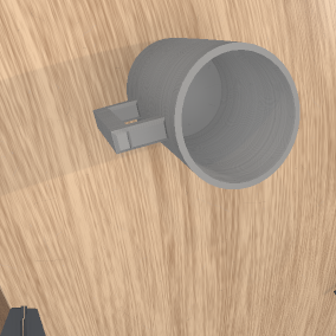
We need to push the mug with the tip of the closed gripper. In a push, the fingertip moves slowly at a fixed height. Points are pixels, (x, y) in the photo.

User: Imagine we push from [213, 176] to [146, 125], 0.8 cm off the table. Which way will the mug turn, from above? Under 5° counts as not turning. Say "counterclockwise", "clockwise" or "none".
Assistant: clockwise
